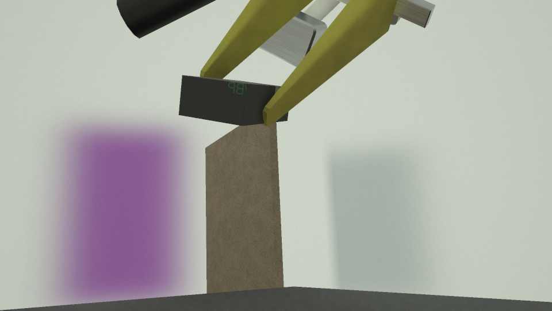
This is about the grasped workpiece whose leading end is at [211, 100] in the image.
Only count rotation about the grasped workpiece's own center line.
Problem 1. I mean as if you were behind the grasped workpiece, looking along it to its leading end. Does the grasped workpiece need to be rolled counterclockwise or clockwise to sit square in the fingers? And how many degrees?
counterclockwise, 19.3°

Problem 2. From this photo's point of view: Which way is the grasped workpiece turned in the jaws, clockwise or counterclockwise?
counterclockwise
